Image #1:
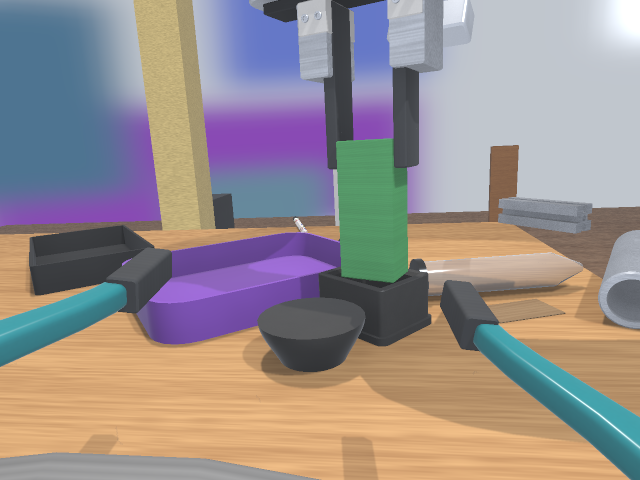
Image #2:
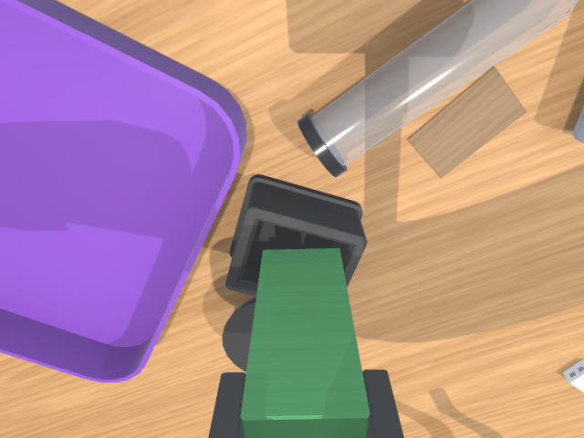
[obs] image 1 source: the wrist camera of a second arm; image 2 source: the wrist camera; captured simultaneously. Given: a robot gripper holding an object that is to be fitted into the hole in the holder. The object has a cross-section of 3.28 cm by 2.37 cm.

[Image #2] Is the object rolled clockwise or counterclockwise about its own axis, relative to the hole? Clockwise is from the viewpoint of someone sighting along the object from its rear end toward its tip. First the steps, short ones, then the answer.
Across its tip, its midline runs from (265,271) to (337,270)
Matched to the hole, that would run from (267,262) to (335,279)
So it's rolled about 19° counterclockwise
Answer: counterclockwise
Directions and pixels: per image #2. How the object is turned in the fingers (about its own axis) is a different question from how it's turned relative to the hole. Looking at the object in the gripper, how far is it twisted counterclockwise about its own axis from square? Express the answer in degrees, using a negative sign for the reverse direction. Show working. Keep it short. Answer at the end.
Across its tip, its midline runs from (265,271) to (337,270)
Square in the fingers, that would run from (265,271) to (337,270)
So it's rolled about 0°
Answer: 0
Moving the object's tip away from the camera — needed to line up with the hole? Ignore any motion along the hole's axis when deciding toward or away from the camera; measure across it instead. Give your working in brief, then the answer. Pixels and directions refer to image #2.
Image #2: tip at (301,270), hole at (294,265)
Image #1: tip at (375,274), hole at (372,273)
Let g be the gap along the axis, d the offset away from image #2's camera, and s the offset to the right in image #2
s ≈ 3.2 mm
In image #2 it looks 2.6 mm out along the axis: 0.57 g + 0.82 d - 0.01 s = 2.6
In image #1 it looks -0.8 mm out along the axis: 0.96 g - 0.26 d - 0.12 s = -0.8
Solving: g = 0.4 mm, d = 3.0 mm
Answer: no
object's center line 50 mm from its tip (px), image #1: (373,191)
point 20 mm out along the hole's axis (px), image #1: (371,241)
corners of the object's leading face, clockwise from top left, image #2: (264,250), (338,248), (337,290), (267,292)
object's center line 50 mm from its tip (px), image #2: (303,360)
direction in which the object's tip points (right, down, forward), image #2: [0.00, -0.46, 0.89]
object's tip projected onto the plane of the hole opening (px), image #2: (301,270)
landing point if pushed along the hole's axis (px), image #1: (375,275)
